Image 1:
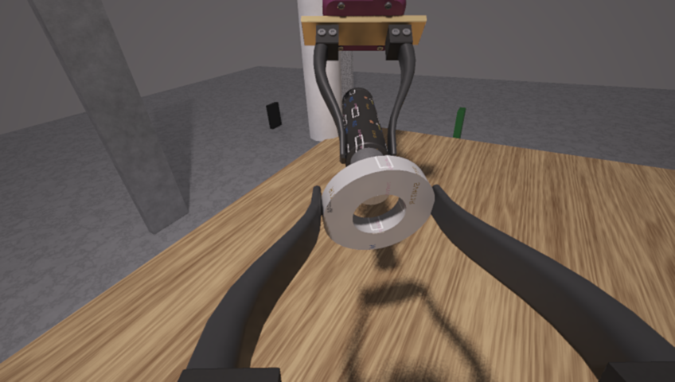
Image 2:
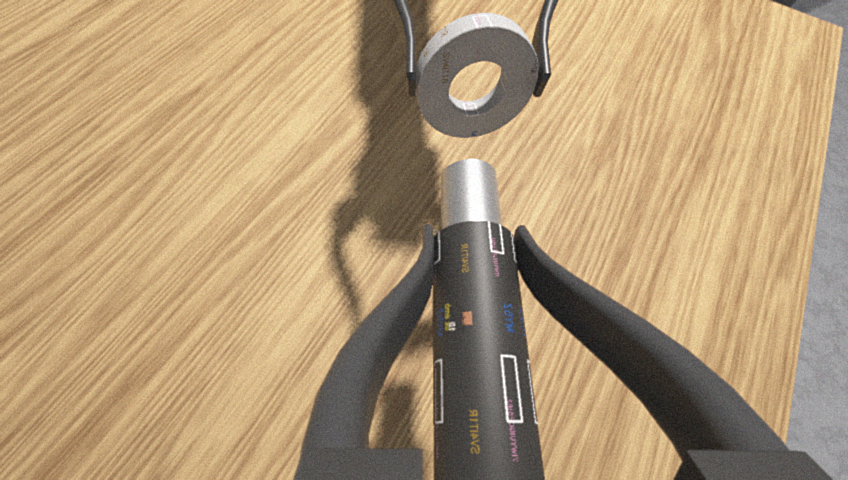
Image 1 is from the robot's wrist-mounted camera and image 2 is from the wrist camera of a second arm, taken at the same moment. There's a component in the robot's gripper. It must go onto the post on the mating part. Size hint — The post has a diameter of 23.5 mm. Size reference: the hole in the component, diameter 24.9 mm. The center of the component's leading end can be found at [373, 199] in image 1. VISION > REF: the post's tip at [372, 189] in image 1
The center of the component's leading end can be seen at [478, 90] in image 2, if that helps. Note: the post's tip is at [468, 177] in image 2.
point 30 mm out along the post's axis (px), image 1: [378, 225]
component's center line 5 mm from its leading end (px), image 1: [376, 207]
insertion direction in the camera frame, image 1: [-0.01, -0.61, 0.79]
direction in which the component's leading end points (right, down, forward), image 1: [-0.17, -0.67, 0.73]
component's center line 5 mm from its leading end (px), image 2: [475, 83]
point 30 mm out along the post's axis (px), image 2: [464, 126]
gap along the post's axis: 32 mm
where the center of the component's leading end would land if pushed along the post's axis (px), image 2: [483, 147]
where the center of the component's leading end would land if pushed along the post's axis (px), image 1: [367, 163]

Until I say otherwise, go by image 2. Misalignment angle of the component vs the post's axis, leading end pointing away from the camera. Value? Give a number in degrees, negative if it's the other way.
-2.9

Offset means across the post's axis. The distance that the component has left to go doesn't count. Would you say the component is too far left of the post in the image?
No

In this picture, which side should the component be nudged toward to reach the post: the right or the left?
It should be nudged toward the left.

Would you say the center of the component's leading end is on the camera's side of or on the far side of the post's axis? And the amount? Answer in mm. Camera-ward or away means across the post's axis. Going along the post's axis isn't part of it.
17 mm to the camera's side

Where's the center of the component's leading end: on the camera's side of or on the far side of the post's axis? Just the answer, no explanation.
camera's side

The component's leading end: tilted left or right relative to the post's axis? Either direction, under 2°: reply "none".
right
